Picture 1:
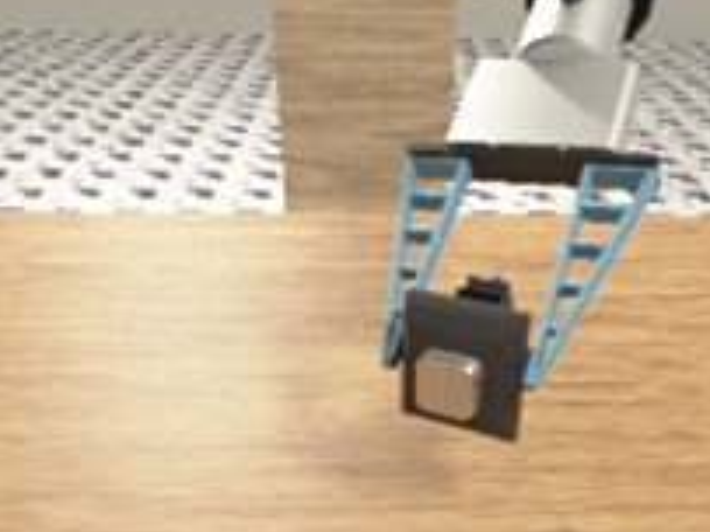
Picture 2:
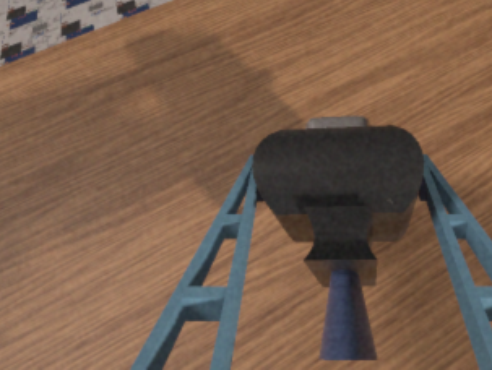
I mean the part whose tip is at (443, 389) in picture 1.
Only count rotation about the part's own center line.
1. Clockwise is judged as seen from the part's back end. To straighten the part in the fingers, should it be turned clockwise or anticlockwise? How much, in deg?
clockwise, 6°
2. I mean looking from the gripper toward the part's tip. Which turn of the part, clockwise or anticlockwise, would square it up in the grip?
clockwise
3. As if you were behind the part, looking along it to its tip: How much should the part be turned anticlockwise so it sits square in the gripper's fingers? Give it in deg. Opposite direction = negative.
-6
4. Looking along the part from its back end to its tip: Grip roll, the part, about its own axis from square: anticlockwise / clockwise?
anticlockwise
